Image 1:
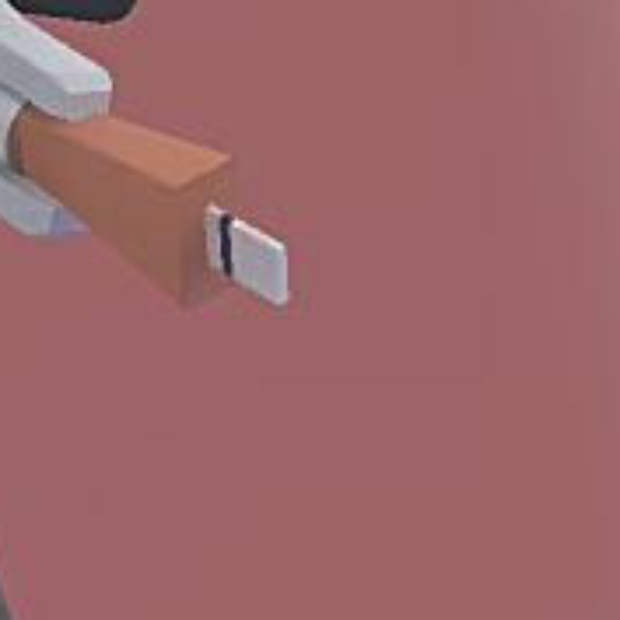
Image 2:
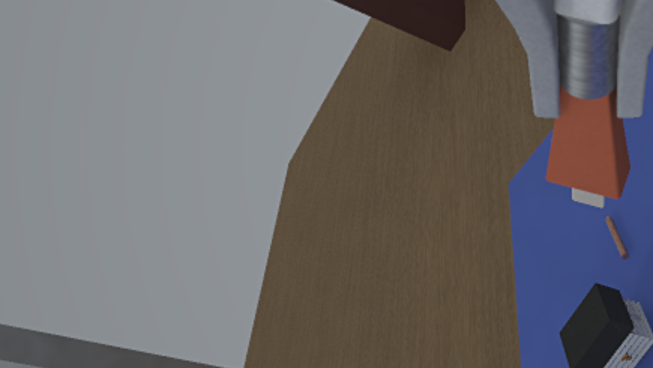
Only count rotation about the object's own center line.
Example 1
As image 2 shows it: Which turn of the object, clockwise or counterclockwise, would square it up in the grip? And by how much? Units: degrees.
counterclockwise, 17°

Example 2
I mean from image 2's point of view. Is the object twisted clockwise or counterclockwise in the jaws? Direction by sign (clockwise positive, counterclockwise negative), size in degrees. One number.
17
